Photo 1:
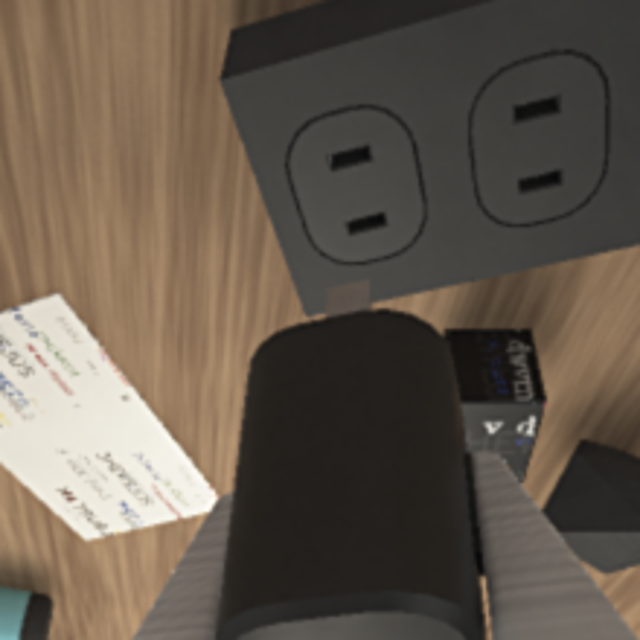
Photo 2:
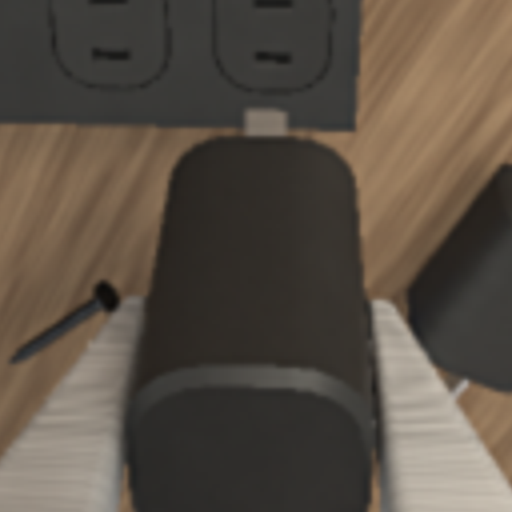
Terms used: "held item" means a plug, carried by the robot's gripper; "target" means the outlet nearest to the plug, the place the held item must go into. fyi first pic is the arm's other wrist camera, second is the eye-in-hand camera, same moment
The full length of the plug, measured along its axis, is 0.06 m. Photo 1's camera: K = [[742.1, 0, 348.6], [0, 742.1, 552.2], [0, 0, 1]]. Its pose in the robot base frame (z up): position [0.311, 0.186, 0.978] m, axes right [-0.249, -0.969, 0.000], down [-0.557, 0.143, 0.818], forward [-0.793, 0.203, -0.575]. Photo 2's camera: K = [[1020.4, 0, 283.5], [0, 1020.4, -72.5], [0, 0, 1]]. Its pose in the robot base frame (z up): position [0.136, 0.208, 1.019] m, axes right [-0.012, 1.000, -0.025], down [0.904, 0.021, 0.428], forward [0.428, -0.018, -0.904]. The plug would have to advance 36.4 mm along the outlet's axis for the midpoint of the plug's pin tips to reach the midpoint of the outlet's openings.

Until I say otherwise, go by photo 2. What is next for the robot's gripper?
It's lined up and straight, so guide it straight in.
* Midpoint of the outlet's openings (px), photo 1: x=358, y=192
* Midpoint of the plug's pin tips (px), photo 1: x=359, y=321
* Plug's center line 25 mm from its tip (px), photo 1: x=359, y=440
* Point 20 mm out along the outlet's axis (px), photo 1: x=359, y=256
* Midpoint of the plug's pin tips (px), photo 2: x=266, y=145
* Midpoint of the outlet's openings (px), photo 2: x=273, y=31
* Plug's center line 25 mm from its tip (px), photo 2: x=260, y=253
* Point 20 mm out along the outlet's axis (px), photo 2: x=269, y=89
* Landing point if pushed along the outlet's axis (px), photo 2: x=273, y=30
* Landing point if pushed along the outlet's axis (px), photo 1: x=357, y=193
